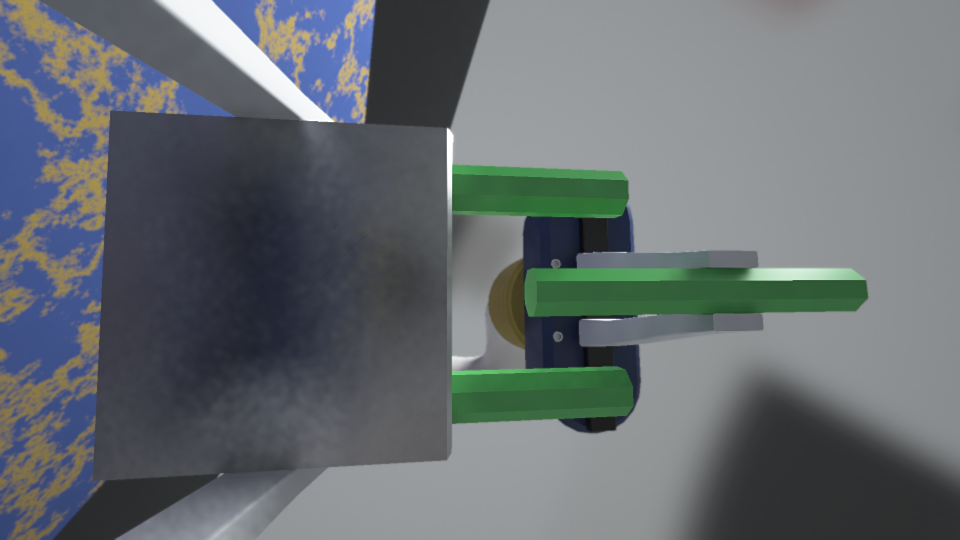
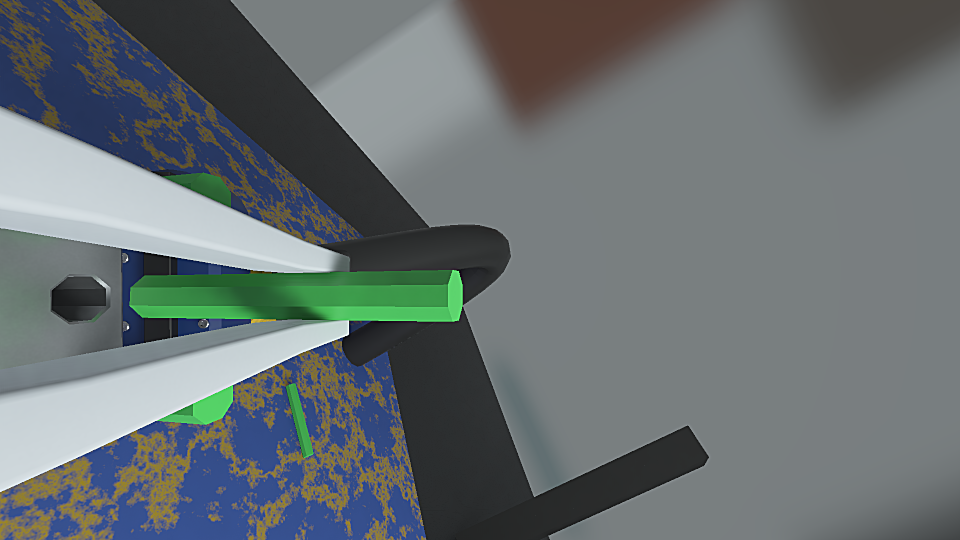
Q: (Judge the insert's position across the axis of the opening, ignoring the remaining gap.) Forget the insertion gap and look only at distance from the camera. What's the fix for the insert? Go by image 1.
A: Move it away from the camera.

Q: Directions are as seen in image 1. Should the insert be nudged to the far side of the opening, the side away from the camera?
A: Yes
